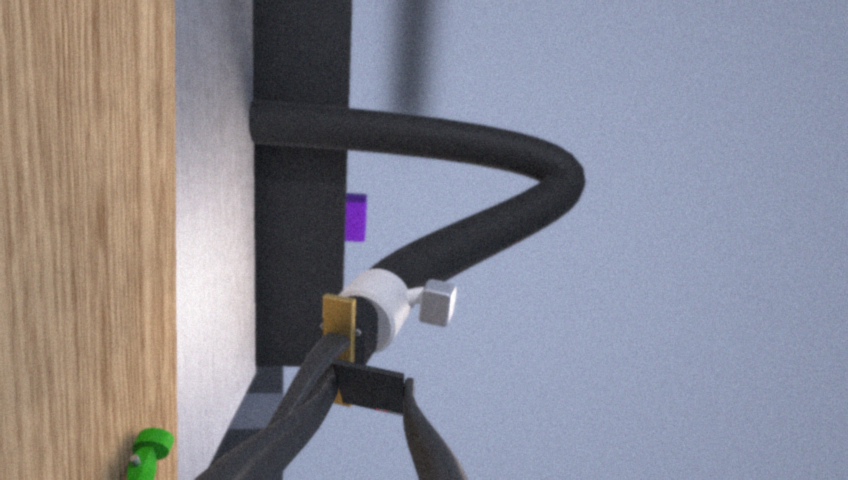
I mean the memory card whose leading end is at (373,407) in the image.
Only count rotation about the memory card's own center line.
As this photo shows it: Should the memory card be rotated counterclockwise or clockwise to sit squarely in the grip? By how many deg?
11.3° counterclockwise
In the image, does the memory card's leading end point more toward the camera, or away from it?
away
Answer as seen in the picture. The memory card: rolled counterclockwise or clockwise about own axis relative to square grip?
clockwise
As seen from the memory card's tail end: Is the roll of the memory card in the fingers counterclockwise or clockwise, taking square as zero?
clockwise
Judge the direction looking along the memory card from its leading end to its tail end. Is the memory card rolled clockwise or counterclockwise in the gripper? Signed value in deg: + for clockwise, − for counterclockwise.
-11.3
